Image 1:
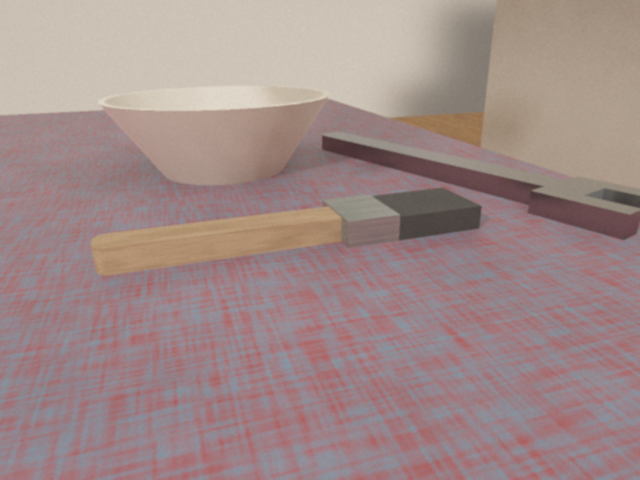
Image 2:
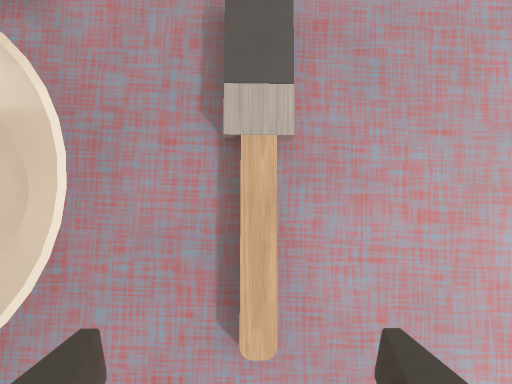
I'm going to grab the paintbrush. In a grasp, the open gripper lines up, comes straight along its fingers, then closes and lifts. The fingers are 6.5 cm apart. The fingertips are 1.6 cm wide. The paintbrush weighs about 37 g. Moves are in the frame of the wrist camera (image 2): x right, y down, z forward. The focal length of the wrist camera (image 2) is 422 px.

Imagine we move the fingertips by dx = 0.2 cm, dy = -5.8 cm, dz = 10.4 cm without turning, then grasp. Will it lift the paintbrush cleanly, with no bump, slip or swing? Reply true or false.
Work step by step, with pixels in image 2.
Open fingertips: (186, 148) and (320, 150)
Their height above the table: 1.7 cm
Way in: clear.
Between the pads: nothing. They close 0.2 cm short of it.
Answer: false

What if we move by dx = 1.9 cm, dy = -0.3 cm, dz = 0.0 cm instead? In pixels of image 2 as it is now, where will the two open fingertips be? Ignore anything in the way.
(184, 340) and (457, 340)

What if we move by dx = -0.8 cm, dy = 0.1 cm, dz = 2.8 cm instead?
(109, 318) and (323, 318)

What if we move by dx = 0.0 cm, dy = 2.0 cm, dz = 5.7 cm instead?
(159, 346) and (333, 346)
